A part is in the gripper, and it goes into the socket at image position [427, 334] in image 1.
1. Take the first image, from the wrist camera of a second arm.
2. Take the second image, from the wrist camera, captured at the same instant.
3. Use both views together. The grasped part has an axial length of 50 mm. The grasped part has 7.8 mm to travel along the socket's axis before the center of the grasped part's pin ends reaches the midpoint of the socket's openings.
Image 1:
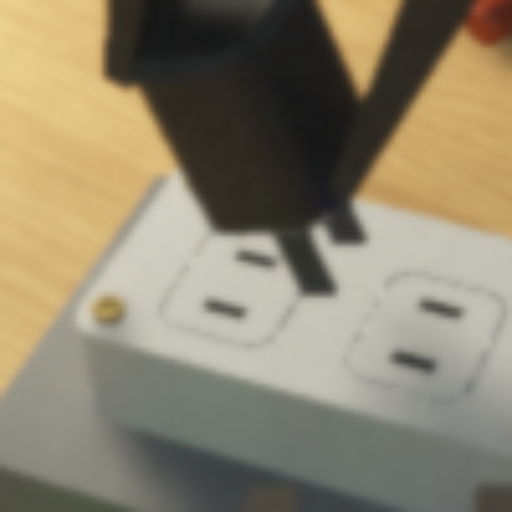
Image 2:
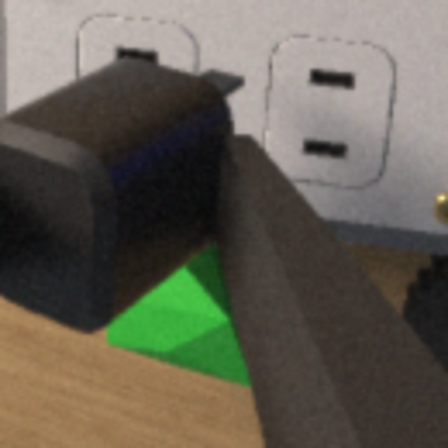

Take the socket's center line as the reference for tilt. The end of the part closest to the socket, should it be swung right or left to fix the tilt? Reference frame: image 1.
It should be swung left.
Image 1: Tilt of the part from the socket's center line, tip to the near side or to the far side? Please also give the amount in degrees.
7.9° to the near side
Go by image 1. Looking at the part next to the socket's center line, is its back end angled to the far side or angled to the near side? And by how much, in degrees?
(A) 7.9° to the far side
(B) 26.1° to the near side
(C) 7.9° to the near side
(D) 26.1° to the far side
A
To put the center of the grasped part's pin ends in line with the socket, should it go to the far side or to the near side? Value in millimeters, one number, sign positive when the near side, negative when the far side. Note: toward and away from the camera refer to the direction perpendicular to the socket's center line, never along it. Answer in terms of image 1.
+7.4
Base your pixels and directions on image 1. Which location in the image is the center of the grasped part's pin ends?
x=336, y=269
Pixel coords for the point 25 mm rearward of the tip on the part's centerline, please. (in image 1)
x=278, y=147
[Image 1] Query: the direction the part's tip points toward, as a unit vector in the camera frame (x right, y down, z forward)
[0.37, 0.68, 0.63]
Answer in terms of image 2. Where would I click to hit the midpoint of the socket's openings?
x=328, y=114
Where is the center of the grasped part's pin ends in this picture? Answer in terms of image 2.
x=226, y=113
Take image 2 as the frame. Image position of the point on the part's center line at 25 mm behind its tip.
x=140, y=167
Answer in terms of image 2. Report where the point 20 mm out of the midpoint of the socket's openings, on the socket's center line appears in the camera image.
x=318, y=165
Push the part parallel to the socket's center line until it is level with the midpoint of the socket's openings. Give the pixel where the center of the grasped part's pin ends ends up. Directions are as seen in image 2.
x=233, y=95
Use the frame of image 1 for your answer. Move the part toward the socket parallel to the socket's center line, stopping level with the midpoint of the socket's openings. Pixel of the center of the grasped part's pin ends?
x=337, y=303
